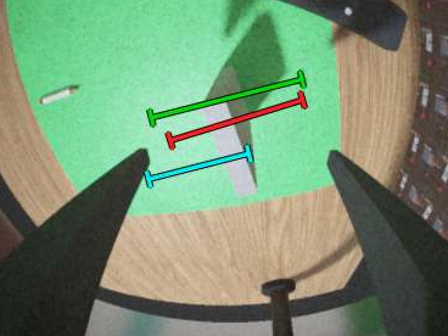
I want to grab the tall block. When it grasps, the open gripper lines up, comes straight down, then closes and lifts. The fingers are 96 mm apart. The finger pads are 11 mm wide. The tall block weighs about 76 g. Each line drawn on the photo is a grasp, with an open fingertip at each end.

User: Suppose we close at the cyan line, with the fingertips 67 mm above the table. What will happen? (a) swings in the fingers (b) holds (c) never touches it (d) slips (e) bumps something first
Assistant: e
